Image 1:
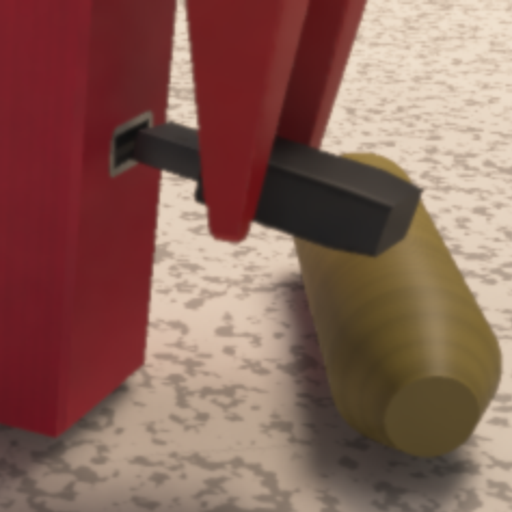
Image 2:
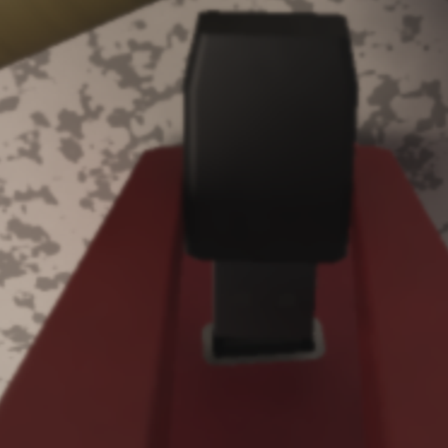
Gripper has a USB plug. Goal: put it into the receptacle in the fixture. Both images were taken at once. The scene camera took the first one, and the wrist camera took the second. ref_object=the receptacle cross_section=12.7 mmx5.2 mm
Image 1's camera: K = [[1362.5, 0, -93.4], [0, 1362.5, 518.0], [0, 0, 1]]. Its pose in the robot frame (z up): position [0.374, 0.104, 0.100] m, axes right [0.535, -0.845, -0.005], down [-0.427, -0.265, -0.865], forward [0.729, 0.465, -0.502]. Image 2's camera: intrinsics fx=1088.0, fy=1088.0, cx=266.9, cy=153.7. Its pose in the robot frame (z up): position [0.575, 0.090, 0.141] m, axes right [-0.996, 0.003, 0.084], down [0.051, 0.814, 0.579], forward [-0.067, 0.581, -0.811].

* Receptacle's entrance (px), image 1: (131, 143)
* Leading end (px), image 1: (150, 139)
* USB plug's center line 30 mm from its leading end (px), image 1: (338, 202)
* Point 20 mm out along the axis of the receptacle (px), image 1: (257, 162)
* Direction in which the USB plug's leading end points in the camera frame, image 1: [-0.81, -0.41, 0.41]
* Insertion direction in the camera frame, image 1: [-0.84, -0.27, 0.46]
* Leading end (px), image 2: (263, 327)
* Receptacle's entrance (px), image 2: (263, 340)
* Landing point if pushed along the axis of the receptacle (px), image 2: (263, 346)
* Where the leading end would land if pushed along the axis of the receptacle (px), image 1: (131, 137)
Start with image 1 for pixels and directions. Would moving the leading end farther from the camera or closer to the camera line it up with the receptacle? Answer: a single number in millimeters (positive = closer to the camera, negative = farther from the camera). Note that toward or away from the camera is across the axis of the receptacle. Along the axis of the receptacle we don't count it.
-0.2
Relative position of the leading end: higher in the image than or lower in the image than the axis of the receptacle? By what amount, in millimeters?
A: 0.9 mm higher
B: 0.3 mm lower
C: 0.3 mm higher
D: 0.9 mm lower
A
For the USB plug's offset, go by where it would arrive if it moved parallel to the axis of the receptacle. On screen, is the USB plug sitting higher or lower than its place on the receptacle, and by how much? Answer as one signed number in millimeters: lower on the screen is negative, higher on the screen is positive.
+0.9 mm
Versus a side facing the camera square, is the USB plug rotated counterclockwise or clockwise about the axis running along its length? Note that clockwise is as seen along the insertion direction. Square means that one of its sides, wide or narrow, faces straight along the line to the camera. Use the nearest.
Counterclockwise
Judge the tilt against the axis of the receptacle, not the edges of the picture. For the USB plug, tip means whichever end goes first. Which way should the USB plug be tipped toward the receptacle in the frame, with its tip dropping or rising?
dropping
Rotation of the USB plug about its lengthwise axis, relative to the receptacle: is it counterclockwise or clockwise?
Clockwise
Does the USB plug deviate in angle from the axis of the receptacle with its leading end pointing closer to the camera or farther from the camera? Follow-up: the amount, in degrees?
0°
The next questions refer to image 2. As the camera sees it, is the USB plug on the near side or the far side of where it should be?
the near side
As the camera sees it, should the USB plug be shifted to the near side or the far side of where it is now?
the far side
